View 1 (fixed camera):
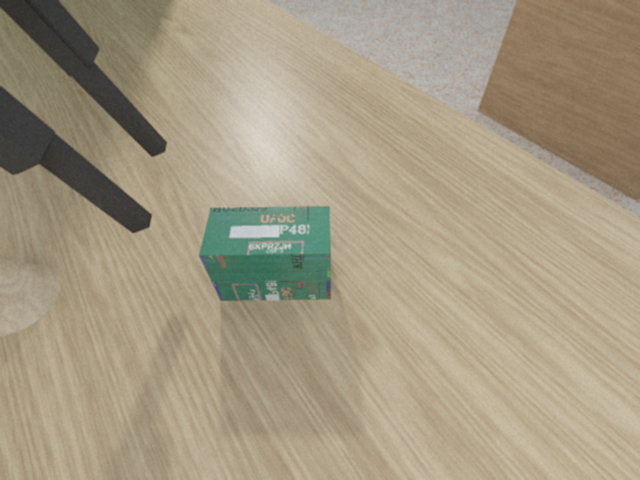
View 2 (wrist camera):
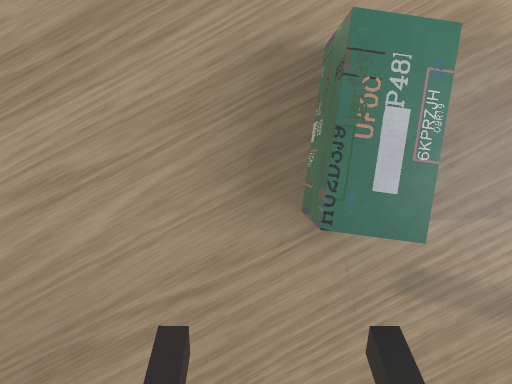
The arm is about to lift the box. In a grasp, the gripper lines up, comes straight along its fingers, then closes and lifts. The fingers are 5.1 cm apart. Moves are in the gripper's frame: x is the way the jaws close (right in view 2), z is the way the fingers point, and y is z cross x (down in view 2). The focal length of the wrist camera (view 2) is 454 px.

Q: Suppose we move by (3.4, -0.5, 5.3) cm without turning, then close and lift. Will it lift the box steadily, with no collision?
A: No
